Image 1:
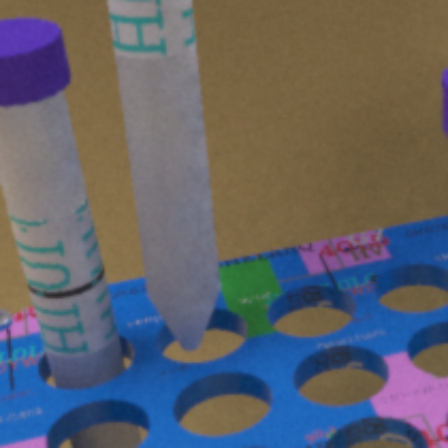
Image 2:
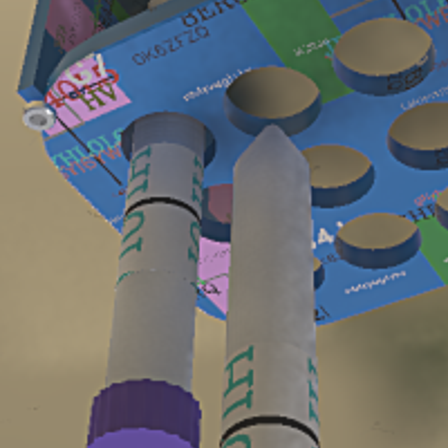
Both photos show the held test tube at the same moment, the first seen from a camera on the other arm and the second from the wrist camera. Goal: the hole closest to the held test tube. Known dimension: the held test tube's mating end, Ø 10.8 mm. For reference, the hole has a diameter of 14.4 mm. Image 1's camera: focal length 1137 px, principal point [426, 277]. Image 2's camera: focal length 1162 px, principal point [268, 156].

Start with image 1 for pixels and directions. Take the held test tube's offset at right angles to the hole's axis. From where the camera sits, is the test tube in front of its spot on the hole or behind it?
in front

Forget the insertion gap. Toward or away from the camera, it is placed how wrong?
Too much toward the camera

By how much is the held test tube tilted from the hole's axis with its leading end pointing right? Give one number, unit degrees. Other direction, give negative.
-3

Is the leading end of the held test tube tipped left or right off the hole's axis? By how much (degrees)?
Left, 3°

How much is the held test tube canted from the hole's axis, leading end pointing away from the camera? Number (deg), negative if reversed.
-7

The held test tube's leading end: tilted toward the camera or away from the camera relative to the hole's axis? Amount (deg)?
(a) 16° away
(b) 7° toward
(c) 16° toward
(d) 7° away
b

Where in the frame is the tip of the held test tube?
[191, 346]

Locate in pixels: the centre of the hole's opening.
[202, 334]

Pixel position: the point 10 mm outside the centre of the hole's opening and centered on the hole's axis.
[192, 281]

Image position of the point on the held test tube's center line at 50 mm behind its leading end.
[152, 20]

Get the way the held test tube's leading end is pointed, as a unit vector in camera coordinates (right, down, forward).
[0.01, 0.90, 0.44]

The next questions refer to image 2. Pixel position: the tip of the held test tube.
[272, 132]

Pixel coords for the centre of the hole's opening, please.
[272, 103]

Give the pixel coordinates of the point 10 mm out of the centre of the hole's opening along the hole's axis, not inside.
[272, 153]

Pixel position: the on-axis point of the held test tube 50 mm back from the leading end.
[270, 398]

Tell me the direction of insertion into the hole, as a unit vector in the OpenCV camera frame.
[0.00, -0.72, 0.70]

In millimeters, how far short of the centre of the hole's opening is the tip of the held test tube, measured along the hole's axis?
1.1 mm

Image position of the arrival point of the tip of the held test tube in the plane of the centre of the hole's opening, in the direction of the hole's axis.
[272, 126]

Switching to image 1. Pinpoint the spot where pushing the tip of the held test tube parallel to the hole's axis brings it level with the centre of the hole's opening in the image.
[192, 352]
